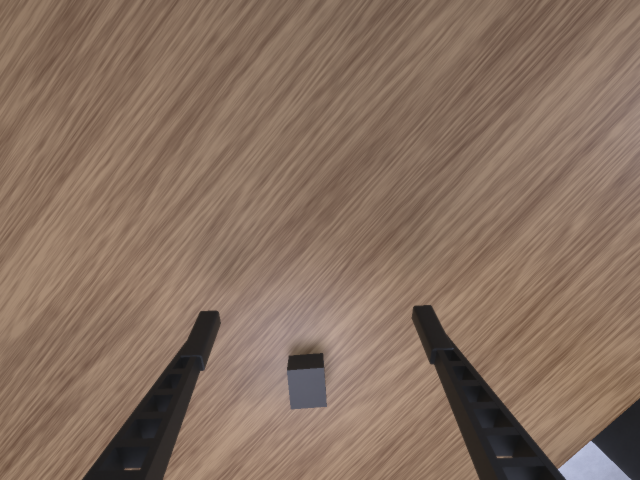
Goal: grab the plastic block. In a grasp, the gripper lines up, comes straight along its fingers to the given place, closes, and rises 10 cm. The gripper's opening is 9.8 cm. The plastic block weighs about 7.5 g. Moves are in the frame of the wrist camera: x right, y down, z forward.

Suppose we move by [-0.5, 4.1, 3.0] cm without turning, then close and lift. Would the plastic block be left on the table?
No

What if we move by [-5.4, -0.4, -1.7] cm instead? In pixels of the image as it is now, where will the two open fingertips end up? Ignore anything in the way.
[90, 316] and [304, 310]

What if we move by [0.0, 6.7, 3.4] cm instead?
[236, 416] and [397, 411]

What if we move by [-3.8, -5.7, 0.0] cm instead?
[145, 206] and [337, 202]

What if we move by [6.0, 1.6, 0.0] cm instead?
[338, 349] and [529, 344]

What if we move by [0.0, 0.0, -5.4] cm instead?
[176, 351] and [452, 343]
